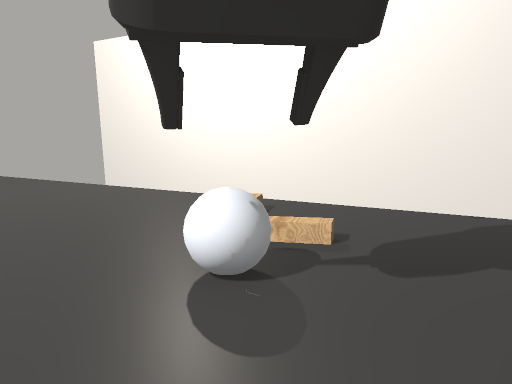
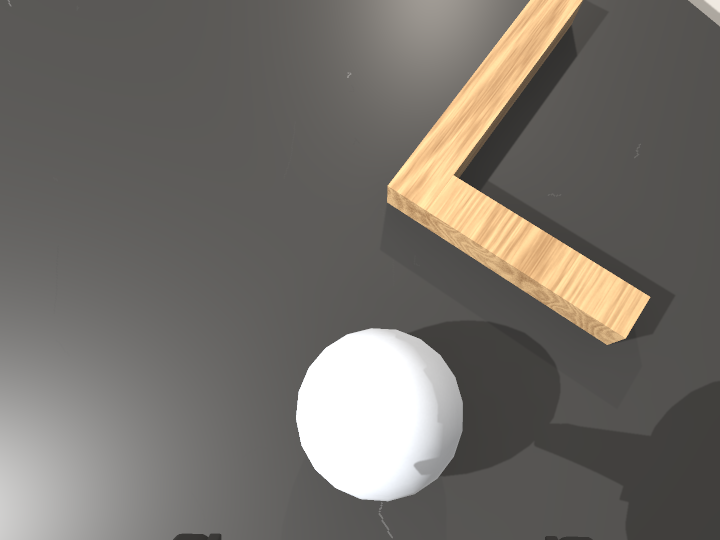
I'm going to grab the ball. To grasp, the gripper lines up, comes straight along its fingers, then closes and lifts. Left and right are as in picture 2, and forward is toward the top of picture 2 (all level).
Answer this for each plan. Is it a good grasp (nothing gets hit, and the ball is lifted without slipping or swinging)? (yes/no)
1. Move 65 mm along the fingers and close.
yes
